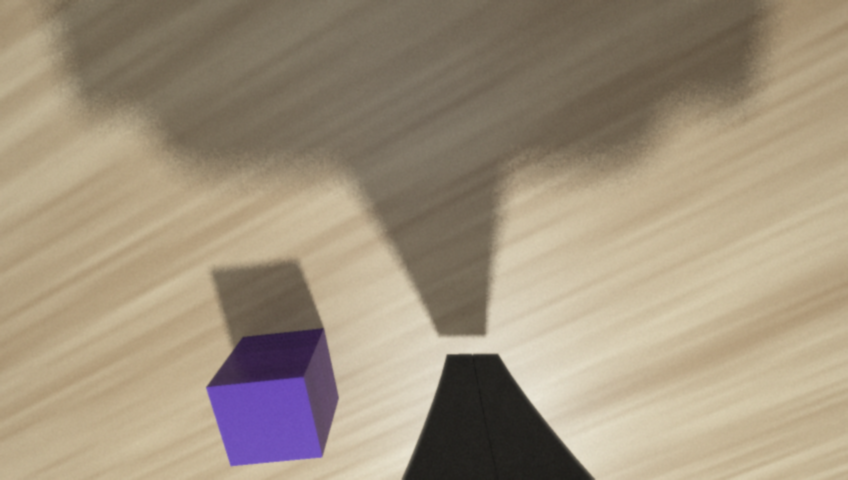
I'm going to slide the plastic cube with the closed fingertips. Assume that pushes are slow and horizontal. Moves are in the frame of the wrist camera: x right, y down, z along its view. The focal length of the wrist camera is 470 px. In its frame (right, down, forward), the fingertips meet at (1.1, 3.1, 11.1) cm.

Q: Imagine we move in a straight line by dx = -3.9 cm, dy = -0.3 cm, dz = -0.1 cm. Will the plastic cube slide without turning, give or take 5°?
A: No.
